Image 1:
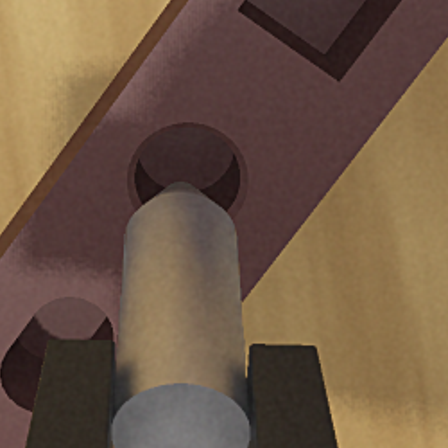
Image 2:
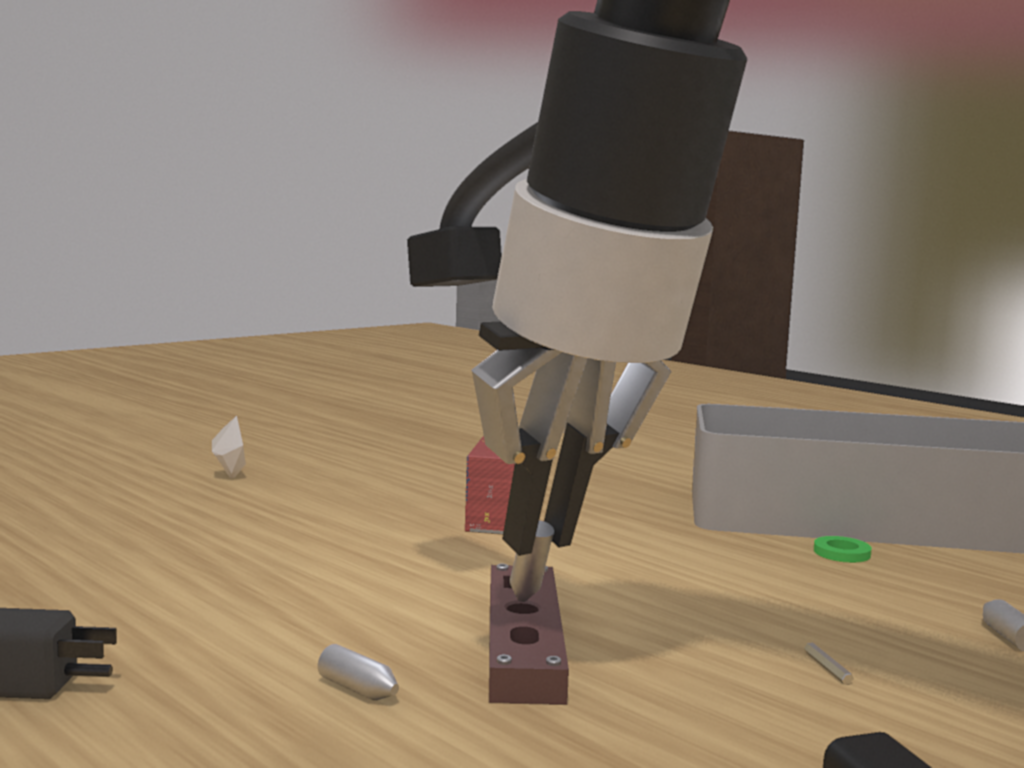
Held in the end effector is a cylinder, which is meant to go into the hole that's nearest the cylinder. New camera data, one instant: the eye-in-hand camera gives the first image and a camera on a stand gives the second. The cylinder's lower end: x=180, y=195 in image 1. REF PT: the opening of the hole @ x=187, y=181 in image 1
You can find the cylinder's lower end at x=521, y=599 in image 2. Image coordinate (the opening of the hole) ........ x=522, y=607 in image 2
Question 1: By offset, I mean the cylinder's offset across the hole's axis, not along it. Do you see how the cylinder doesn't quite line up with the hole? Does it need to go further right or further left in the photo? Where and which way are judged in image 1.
It needs to go further right.

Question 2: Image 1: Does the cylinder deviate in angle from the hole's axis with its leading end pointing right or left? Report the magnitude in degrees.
right, 1°

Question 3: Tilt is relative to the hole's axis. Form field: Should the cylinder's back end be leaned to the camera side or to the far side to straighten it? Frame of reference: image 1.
The back end should be leaned 16° to the camera side.
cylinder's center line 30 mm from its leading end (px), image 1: x=180, y=386
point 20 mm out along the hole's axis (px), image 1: x=191, y=250
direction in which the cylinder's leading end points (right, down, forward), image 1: [0.01, -0.44, 0.90]
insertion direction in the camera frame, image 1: [0.00, -0.17, 0.99]
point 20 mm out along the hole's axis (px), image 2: x=524, y=562
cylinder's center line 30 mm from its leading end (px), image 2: x=535, y=539
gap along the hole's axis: 3.9 mm
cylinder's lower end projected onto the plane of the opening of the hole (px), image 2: x=521, y=607
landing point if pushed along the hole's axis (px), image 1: x=180, y=183

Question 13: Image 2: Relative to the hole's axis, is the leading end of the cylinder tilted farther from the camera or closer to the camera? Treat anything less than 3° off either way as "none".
farther

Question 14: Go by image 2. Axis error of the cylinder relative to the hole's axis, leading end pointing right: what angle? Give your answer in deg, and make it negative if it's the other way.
-9

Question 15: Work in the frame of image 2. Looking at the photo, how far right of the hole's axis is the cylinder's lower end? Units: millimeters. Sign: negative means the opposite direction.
-0.5

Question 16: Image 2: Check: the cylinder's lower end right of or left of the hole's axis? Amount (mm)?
left, 0.5 mm
